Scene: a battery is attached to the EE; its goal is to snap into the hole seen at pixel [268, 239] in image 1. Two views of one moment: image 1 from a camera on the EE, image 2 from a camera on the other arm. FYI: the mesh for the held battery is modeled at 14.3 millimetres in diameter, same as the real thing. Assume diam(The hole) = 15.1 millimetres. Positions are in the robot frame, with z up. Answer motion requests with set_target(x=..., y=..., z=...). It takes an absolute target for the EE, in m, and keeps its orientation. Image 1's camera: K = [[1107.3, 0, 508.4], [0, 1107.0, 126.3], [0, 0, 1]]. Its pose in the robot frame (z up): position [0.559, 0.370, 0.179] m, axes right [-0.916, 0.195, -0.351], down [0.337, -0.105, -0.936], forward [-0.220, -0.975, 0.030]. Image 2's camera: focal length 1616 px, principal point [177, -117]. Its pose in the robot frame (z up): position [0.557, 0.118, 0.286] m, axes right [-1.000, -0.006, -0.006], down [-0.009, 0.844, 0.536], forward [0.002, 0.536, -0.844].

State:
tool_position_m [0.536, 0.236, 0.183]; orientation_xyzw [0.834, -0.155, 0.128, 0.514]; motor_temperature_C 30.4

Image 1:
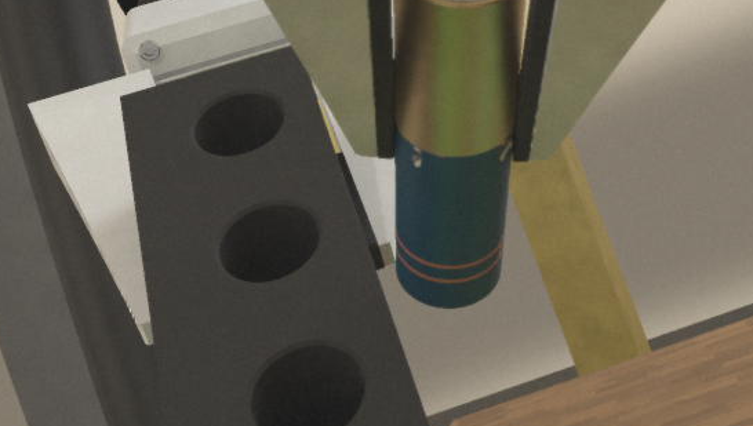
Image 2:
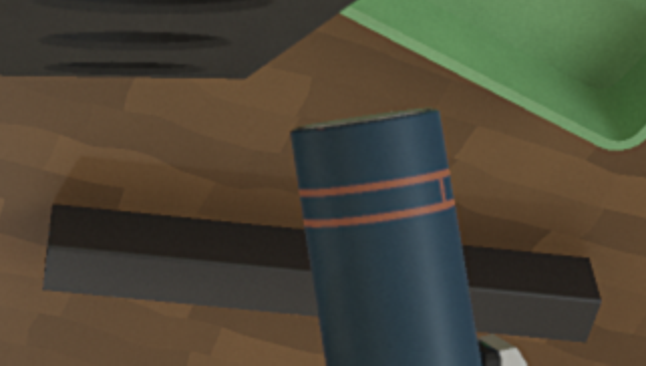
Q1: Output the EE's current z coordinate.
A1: 0.183 m
